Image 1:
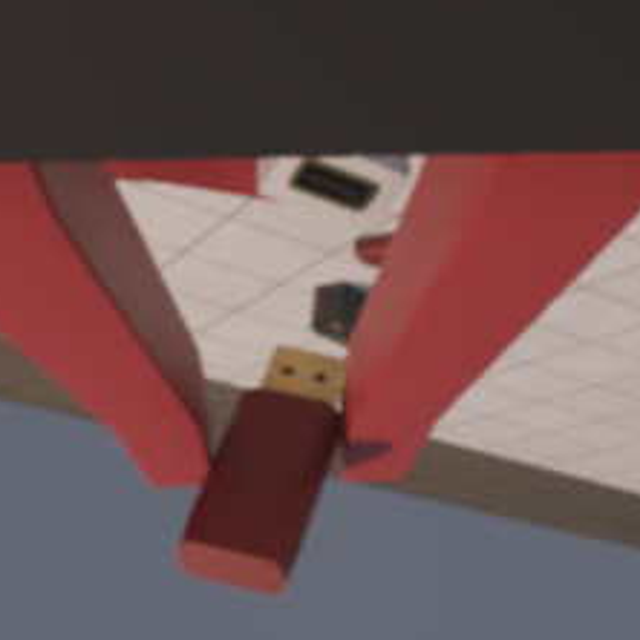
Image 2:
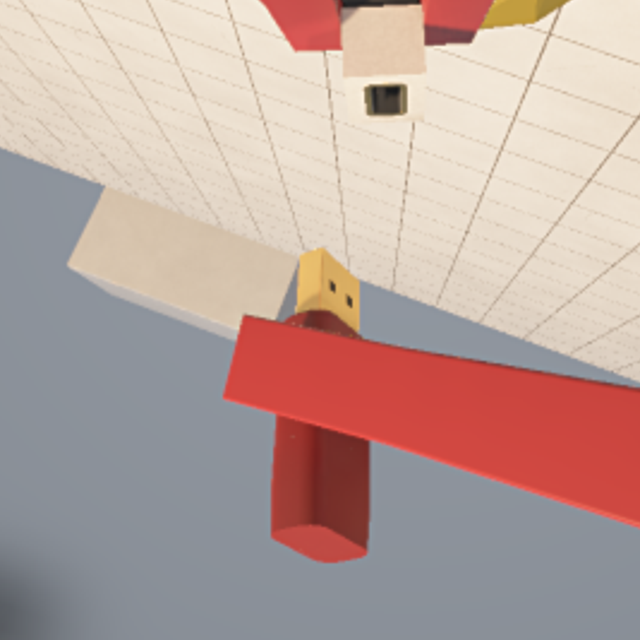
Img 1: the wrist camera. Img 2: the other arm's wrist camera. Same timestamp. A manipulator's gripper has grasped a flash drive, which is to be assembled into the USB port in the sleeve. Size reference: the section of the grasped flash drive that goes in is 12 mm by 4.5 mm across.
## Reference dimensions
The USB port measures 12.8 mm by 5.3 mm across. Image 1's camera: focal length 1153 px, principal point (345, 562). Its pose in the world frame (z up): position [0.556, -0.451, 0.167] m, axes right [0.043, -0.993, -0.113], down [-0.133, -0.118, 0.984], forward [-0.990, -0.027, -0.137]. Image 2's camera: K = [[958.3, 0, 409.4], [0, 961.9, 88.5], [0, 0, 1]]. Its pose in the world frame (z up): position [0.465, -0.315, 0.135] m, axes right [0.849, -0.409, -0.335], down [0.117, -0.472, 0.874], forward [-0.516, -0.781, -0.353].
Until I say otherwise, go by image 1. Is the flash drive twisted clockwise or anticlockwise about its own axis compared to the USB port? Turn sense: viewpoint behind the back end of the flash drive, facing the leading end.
Anticlockwise
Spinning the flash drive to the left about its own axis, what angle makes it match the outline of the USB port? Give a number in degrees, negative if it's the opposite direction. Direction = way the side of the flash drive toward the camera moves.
-27
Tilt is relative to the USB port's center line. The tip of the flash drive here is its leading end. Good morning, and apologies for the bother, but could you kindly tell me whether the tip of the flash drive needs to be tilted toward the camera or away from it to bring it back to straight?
Toward
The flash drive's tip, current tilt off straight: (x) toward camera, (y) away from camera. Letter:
y
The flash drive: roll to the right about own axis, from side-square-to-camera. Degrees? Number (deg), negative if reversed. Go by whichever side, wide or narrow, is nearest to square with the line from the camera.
-14
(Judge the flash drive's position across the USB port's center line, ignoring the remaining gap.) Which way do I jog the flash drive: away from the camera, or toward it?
toward
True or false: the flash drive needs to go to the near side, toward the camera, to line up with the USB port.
True
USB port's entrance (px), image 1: (334, 185)
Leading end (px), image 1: (313, 360)
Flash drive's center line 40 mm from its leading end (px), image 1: (237, 551)
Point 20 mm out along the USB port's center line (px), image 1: (341, 276)
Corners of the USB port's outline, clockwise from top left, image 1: (307, 161), (375, 187), (360, 208), (293, 183)
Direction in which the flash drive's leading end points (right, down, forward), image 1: [0.25, -0.78, 0.58]
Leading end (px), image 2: (330, 267)
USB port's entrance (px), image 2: (386, 100)
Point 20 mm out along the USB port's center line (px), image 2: (391, 210)
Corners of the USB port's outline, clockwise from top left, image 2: (370, 86), (400, 85), (401, 113), (372, 114)
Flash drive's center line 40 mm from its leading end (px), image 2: (321, 520)
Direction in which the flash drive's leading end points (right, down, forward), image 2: [-0.03, -0.73, 0.68]
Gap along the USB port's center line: 29.2 mm
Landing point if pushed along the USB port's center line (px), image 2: (326, 103)
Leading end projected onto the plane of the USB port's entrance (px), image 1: (305, 227)
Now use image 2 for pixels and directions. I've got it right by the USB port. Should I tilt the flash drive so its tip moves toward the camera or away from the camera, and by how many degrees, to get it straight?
Tip toward the camera, 19°
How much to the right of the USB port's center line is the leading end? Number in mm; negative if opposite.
-10.6
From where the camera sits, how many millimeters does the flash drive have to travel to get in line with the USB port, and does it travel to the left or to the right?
10.6 mm, to the right
